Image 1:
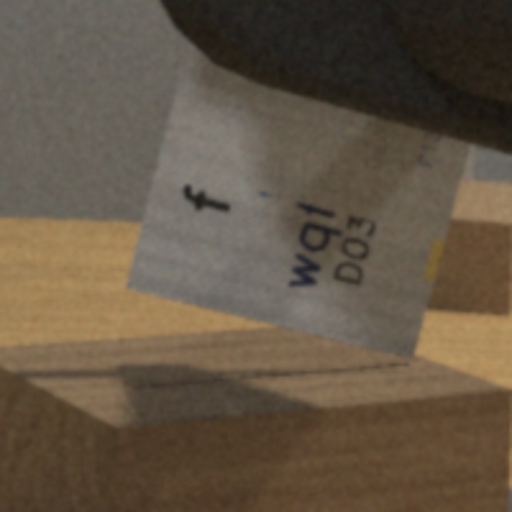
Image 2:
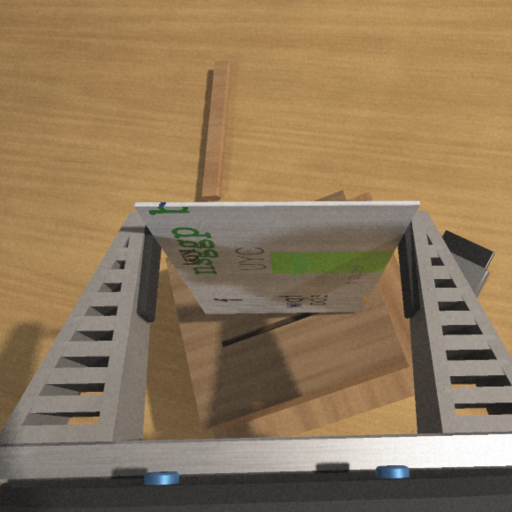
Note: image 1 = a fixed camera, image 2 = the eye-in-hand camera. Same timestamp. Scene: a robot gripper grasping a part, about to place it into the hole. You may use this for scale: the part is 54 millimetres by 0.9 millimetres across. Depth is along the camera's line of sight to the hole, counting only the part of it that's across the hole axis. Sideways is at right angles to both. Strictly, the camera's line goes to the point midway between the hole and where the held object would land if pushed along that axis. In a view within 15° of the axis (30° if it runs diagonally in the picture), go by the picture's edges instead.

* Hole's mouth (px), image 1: (275, 375)
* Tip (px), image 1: (272, 324)
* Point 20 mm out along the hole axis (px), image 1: (277, 264)
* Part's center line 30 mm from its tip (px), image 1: (314, 161)
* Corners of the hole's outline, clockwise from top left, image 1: (130, 386), (404, 362), (410, 365), (135, 389)
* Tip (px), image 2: (283, 311)
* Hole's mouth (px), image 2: (291, 319)
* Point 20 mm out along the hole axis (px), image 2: (276, 310)
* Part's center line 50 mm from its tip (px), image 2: (281, 265)
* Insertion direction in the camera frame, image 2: [0.21, 0.30, 0.93]
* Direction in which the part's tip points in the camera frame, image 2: [-0.03, 0.37, 0.93]
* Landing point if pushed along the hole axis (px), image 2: (290, 315)
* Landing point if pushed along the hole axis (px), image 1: (271, 373)
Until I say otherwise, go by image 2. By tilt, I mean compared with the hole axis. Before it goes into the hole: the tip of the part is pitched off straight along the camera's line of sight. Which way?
Away from the lens
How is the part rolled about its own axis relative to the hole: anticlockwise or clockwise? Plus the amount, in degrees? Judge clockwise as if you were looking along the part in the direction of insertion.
Clockwise, 16°
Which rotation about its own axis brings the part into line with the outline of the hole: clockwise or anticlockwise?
Anticlockwise
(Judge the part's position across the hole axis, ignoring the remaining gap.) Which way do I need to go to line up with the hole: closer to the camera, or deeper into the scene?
Closer to the camera.
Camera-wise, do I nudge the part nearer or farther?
nearer
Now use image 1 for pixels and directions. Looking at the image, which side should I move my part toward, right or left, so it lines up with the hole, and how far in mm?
Right, 0.7 mm
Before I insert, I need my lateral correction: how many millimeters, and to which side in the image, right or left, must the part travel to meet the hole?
0.7 mm, right
